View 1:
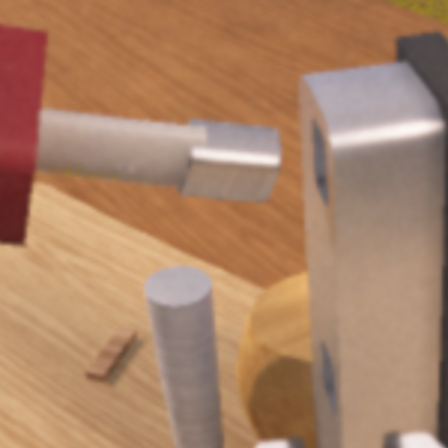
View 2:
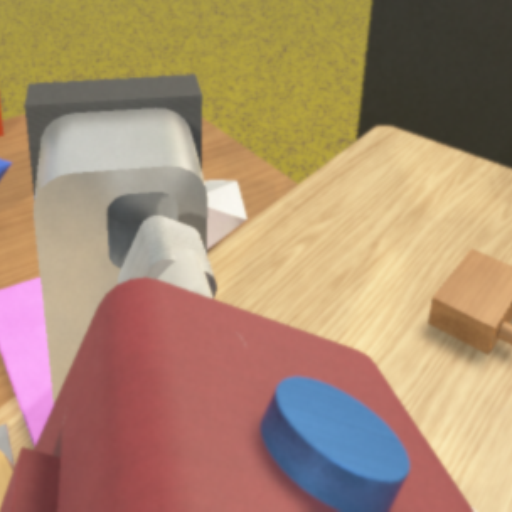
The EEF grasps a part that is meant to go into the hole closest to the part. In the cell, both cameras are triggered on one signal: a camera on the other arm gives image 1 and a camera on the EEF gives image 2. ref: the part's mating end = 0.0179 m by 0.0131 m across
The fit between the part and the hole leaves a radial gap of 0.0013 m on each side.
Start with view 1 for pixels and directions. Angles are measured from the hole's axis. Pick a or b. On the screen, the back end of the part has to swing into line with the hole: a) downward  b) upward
a
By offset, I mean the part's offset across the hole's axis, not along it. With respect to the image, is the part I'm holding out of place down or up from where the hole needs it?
up
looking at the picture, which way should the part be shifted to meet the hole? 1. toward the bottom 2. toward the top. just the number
1
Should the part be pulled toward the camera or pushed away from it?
pushed
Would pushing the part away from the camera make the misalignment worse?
No
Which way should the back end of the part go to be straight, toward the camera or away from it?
Away from the camera, by 7°.
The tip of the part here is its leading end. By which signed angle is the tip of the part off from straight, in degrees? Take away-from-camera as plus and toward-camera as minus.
+7°
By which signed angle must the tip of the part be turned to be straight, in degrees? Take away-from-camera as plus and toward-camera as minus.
-7°
